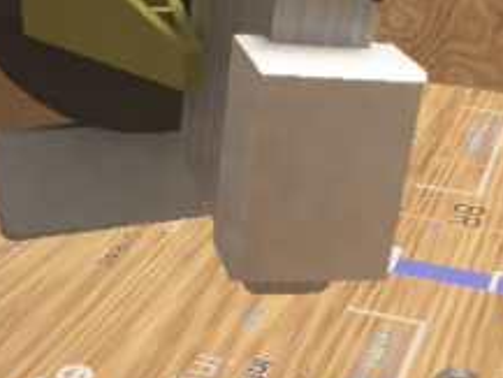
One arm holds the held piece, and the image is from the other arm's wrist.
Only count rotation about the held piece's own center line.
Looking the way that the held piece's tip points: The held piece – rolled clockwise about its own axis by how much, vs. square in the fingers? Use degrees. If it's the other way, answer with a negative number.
-5.4
